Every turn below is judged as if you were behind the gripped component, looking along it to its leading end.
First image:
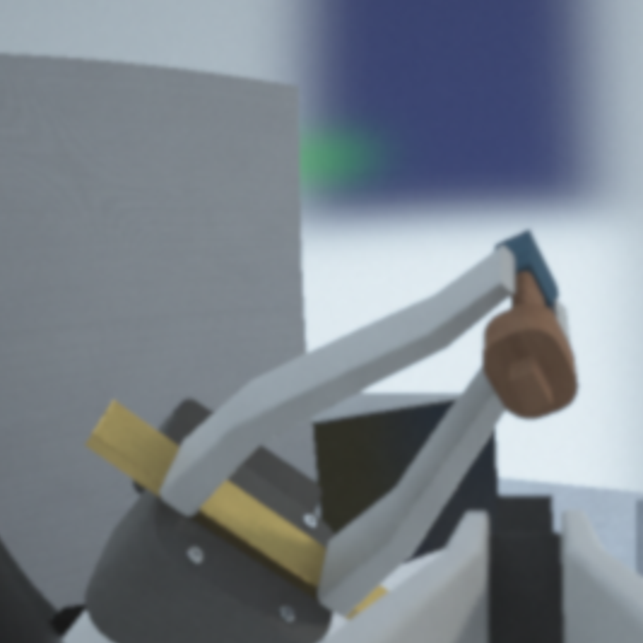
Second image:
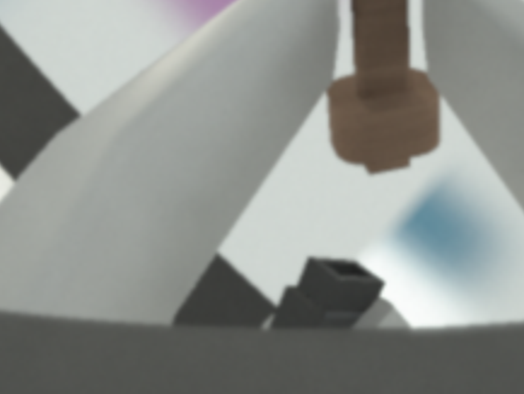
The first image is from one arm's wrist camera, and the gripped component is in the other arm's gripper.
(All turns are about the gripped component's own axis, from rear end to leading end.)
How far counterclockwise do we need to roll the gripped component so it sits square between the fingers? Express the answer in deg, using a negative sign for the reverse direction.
-17
